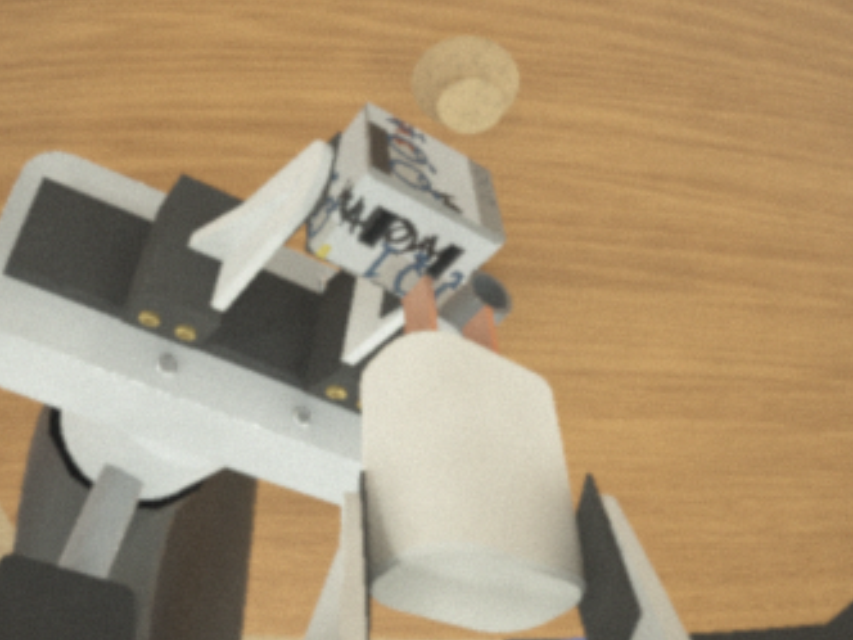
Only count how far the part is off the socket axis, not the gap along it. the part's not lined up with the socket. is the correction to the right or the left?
to the left

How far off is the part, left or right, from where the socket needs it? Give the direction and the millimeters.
5 mm right

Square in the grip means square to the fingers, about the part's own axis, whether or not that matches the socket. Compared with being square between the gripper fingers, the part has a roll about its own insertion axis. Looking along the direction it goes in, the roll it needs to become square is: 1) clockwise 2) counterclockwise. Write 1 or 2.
2

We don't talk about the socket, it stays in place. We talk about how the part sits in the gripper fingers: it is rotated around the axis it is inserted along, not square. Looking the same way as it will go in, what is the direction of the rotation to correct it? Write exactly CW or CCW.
CCW

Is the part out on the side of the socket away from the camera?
Yes
